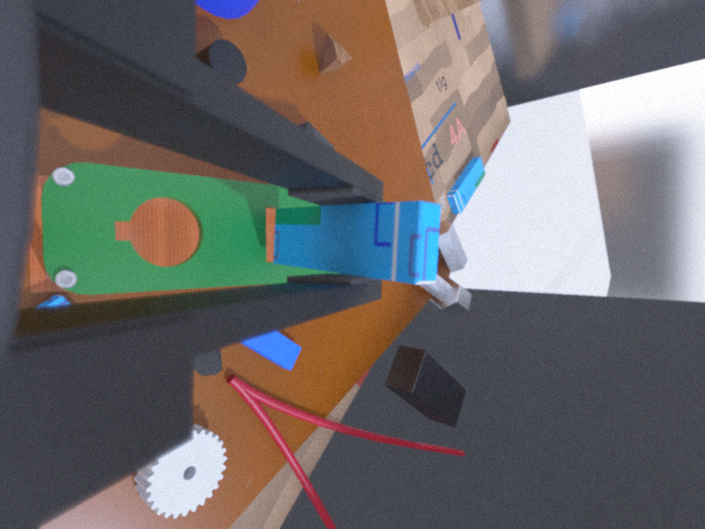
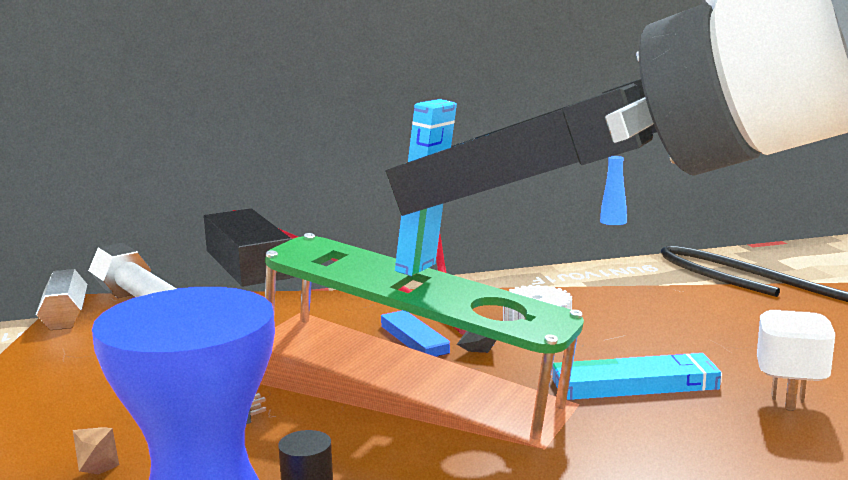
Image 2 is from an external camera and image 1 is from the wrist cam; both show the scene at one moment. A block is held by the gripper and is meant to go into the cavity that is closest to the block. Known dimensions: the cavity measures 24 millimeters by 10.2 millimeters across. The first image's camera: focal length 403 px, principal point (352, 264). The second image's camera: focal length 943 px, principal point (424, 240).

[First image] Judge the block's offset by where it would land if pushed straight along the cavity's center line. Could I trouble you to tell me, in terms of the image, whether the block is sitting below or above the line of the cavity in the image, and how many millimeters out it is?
Below, 0.9 mm
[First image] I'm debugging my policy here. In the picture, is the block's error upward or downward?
Downward
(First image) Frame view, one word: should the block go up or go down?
up
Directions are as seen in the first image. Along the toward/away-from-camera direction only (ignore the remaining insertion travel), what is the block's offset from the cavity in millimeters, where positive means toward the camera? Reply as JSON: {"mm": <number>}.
{"mm": 1.0}
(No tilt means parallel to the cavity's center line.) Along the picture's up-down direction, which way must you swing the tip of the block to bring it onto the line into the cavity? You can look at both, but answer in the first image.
Downward
